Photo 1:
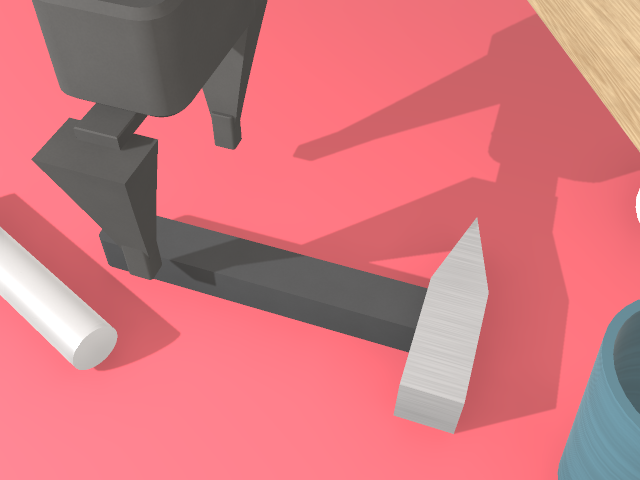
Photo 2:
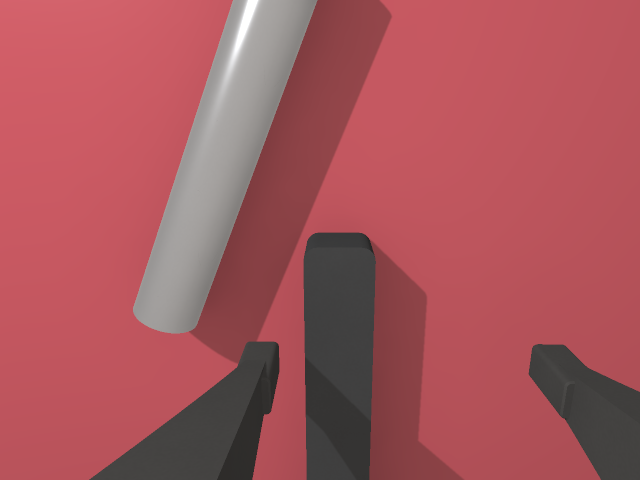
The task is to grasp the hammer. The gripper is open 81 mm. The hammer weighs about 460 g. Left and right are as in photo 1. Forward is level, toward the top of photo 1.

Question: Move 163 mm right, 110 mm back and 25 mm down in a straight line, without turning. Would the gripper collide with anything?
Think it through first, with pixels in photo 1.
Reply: Path of the gripper's tip: (190, 200) to (559, 436)
Height above the table: 27 mm to 2 mm
After 127 mm, a finger hits the hammer at (451, 253).
Answer: Yes.
